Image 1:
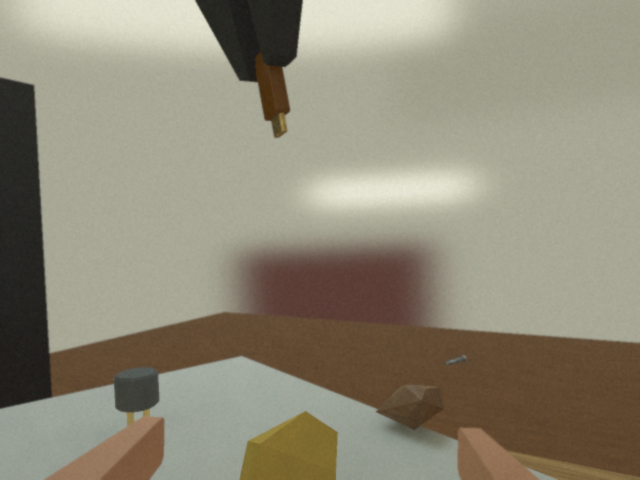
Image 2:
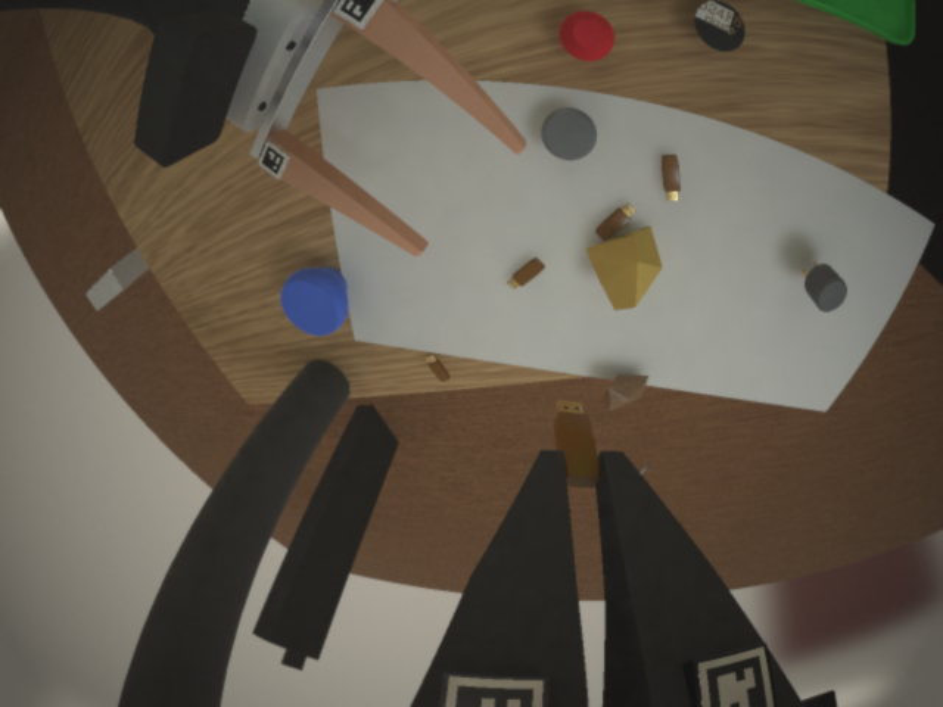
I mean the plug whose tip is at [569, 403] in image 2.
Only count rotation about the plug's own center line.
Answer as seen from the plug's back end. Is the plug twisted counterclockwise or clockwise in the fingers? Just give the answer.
clockwise
